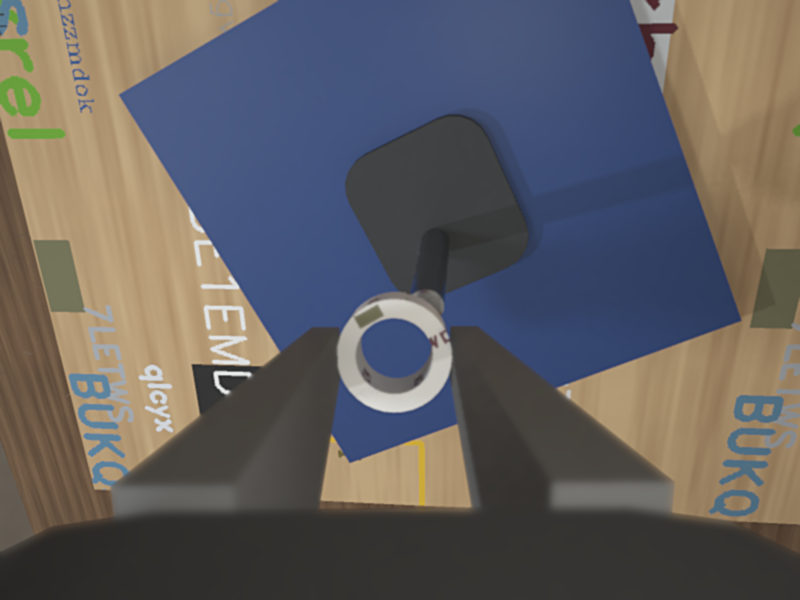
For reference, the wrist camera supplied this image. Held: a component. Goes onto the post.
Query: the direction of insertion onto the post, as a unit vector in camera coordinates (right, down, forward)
[0.10, -0.40, 0.91]

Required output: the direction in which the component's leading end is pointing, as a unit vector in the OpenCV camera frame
[0.03, -0.12, 0.99]

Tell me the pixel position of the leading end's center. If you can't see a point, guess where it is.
(396, 343)

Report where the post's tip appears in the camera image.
(425, 307)

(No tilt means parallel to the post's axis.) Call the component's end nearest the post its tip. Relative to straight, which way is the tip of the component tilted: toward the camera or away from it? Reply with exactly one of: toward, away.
away

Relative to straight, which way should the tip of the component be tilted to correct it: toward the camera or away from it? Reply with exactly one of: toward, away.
toward

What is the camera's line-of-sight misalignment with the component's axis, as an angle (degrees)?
11°

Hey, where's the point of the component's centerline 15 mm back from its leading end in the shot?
(394, 354)

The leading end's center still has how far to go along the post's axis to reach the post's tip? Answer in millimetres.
4 mm

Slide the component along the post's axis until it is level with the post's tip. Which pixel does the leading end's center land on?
(397, 336)

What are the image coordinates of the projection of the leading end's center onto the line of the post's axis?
(424, 314)

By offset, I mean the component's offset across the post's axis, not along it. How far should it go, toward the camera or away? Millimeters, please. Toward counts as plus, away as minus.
+10 mm
